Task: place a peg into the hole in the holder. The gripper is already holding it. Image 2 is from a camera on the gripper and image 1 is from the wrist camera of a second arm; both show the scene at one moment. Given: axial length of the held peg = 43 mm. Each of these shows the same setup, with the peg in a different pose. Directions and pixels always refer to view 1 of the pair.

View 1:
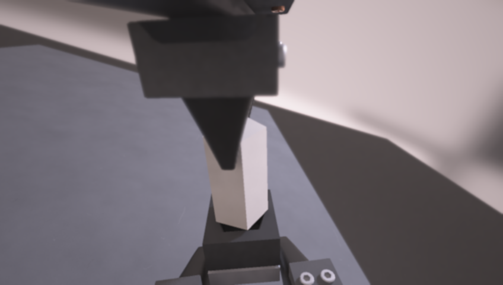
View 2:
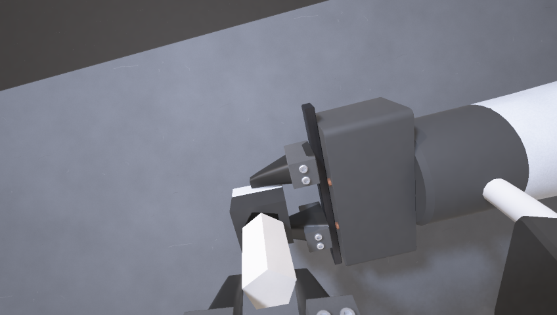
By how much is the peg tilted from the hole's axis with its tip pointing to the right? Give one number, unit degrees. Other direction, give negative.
0
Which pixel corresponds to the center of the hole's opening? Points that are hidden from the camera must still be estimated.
[241, 212]
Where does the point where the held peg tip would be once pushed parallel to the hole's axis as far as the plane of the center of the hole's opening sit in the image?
[241, 213]

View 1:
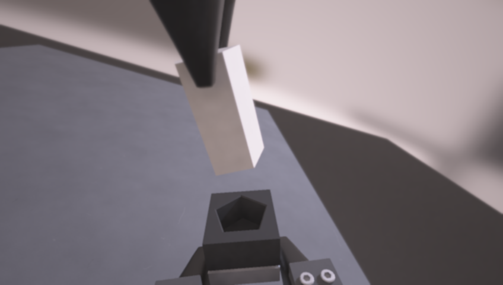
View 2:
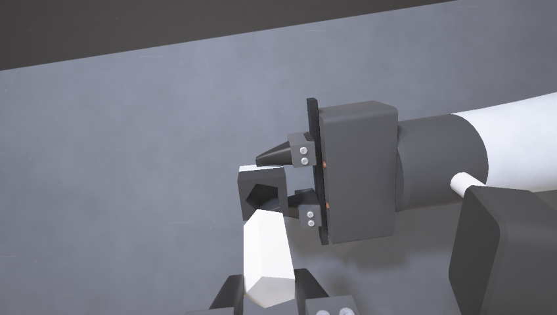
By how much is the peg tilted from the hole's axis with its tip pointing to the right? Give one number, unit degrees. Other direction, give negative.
11
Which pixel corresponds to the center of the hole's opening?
[241, 212]
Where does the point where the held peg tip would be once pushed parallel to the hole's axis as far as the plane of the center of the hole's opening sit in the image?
[241, 213]
